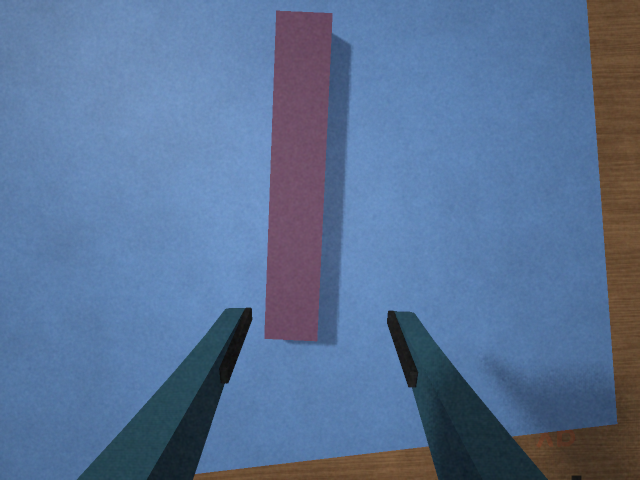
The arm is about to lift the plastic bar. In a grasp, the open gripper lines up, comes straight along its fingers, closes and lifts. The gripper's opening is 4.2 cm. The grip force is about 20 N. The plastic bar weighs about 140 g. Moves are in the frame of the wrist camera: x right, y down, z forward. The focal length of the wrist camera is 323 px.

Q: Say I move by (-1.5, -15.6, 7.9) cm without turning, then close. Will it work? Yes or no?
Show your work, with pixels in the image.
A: Open fingertips: (255, 1) and (330, 2)
Their height above the table: 4.6 cm
Way in: clear.
Between the pads: nothing. They close 2.5 cm short of it.
Answer: No
